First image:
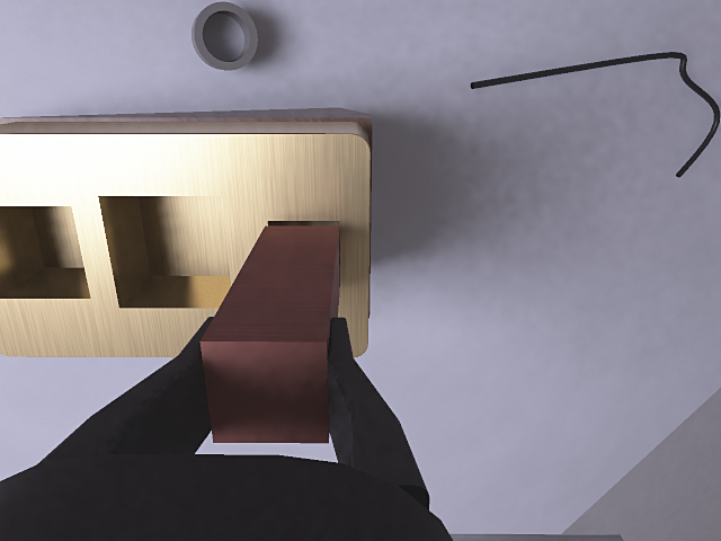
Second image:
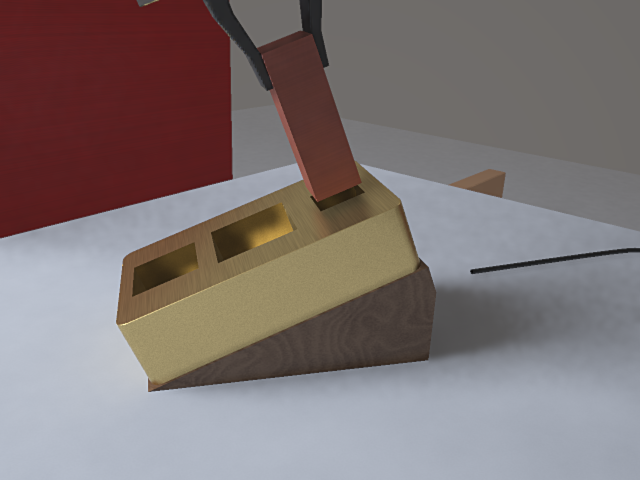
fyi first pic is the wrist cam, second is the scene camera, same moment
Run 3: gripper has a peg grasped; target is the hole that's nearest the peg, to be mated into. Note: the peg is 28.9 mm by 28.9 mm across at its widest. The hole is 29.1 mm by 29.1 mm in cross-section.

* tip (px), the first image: [303, 260]
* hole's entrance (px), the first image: [304, 254]
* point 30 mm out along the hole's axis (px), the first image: [297, 283]
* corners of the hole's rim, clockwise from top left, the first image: [267, 220], [339, 220], [340, 287], [271, 287]
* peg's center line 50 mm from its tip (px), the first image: [287, 317]
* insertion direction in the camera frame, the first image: [0.01, -0.37, 0.93]
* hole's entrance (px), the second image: [336, 194]
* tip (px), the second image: [333, 185]
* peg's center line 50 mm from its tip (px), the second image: [306, 109]
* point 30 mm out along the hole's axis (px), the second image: [320, 150]
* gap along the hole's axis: 6.5 mm
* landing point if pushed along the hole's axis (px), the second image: [336, 194]
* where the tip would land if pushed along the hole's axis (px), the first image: [304, 254]
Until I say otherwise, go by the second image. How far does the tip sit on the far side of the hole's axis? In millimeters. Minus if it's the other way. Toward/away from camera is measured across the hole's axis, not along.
0.0
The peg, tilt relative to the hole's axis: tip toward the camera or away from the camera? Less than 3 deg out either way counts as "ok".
ok
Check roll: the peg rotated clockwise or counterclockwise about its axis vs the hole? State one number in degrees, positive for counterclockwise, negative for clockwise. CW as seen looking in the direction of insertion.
0.0
